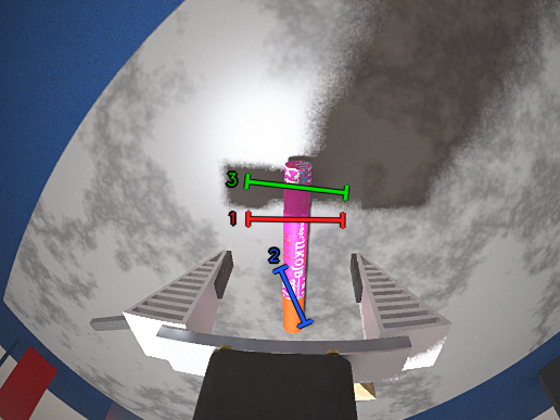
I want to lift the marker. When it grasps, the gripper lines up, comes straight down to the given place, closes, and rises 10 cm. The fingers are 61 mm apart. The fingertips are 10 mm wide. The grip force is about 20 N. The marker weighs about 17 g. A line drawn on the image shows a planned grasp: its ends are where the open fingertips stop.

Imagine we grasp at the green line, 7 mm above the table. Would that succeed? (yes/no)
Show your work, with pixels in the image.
Open fingertips: (247, 181) and (346, 192)
Way in: clear.
The fingers overlap it by 9 mm from their tips.
Width at the pads: 16 mm
Once gripped, the pads press on it head-on.
Weight: about 17 g
Center of mass: (294, 261), 55 mm horizontally from the middle of where it's gripped
The pads can hold that.
Answer: yes
